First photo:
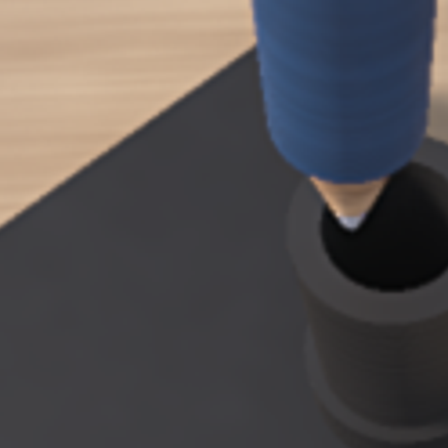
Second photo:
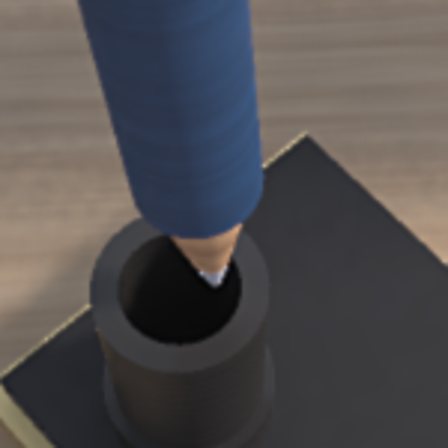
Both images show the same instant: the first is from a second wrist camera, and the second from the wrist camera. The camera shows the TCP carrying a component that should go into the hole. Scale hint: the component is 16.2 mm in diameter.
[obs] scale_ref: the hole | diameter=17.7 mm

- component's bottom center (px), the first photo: (351, 222)
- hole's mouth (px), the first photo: (394, 224)
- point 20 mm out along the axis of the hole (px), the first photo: (385, 145)
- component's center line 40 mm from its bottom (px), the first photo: (346, 53)
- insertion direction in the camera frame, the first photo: [-0.07, 0.43, 0.90]
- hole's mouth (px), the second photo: (180, 287)
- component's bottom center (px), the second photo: (215, 280)
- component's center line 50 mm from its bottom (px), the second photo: (178, 75)
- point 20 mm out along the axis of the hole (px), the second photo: (173, 225)
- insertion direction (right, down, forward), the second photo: [-0.07, 0.43, 0.90]
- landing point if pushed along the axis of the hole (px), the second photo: (215, 284)
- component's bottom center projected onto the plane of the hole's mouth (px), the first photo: (352, 228)
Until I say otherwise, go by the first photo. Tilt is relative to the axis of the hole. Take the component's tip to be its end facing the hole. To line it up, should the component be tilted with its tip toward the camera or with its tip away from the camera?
Tilt it 3° with its tip toward the camera.
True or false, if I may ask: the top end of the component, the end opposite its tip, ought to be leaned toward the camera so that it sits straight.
False
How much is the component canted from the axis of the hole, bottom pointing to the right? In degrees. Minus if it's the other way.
-3
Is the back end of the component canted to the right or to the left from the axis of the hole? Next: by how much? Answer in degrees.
right, 3°
